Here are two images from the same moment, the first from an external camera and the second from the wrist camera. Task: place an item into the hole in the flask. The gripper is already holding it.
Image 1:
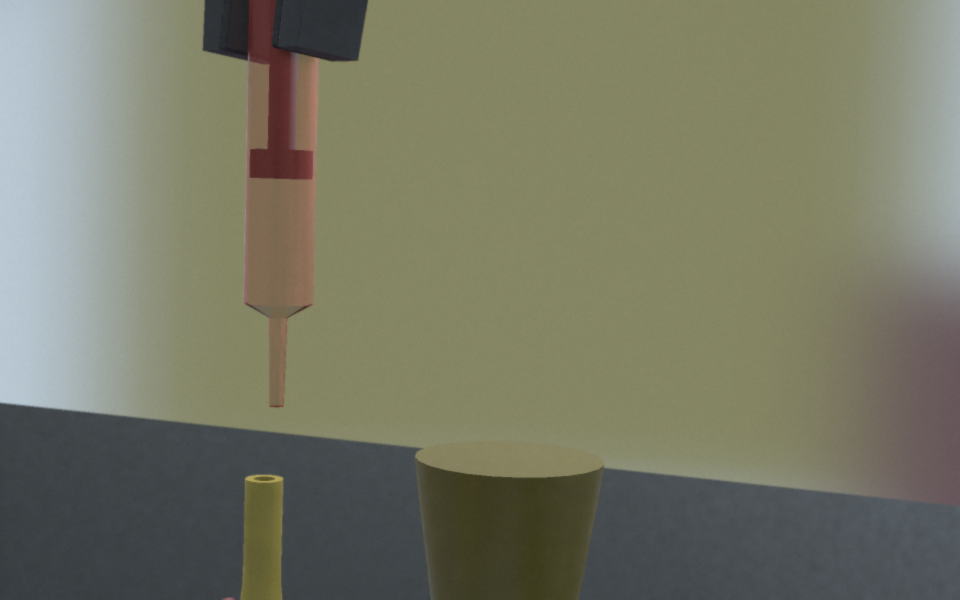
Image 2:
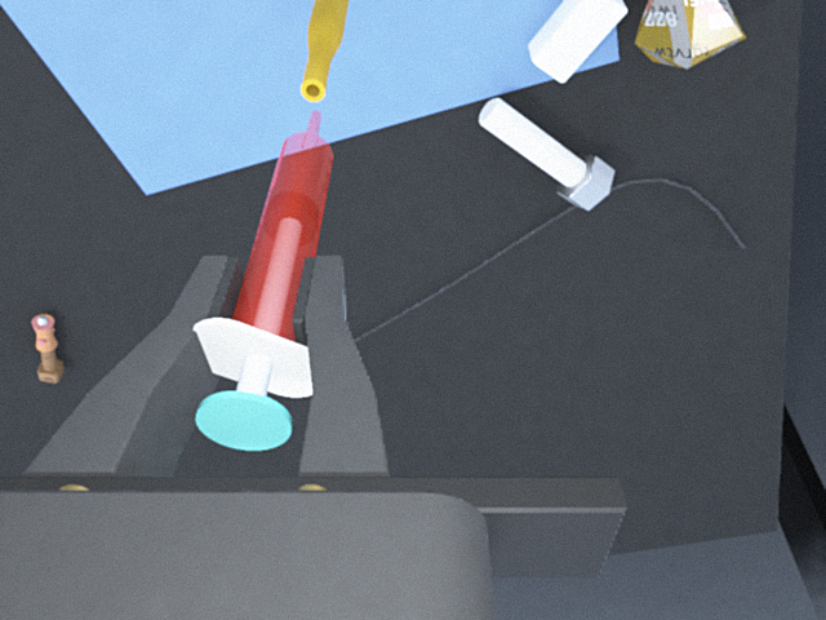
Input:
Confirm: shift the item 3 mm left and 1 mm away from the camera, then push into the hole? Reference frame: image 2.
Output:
Yes. It's already straight, so go ahead.
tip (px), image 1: [276, 406]
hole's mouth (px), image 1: [264, 478]
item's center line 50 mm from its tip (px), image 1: [281, 172]
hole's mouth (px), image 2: [313, 90]
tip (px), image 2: [316, 115]
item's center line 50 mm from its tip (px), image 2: [293, 215]
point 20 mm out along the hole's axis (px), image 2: [306, 123]
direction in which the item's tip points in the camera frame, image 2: [0.02, -0.73, 0.69]
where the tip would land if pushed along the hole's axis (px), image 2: [321, 89]
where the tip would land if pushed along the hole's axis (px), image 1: [274, 480]
